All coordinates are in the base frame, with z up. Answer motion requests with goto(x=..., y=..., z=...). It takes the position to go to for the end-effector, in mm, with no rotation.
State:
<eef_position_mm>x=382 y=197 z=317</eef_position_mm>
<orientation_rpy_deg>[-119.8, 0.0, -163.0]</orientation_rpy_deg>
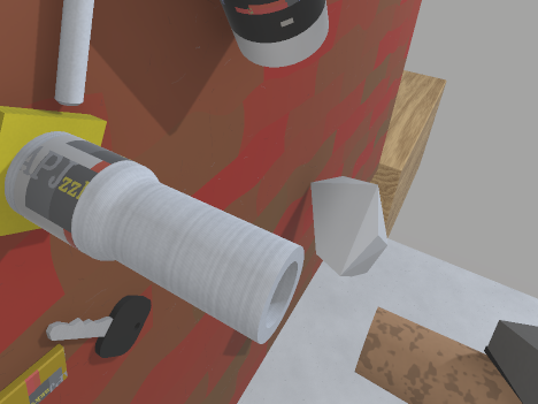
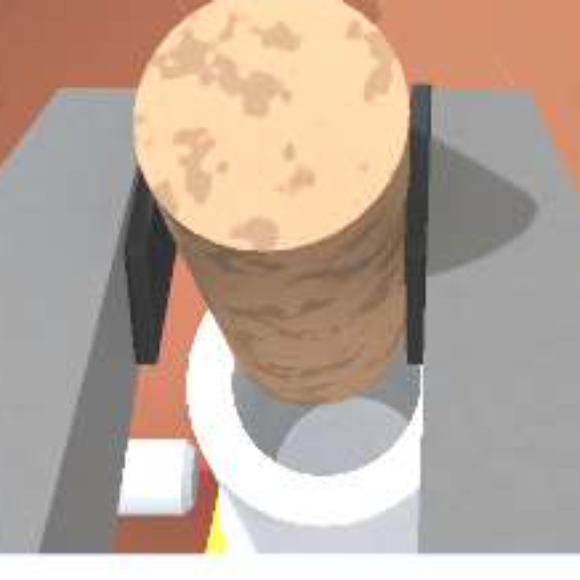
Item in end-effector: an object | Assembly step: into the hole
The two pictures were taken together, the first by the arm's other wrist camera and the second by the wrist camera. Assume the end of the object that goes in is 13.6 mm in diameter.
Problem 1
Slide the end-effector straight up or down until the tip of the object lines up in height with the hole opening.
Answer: goto(x=382, y=197, z=299)
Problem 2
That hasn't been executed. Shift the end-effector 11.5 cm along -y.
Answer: goto(x=382, y=82, z=317)
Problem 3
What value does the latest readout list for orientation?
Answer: [-119.8, 0.0, -163.0]
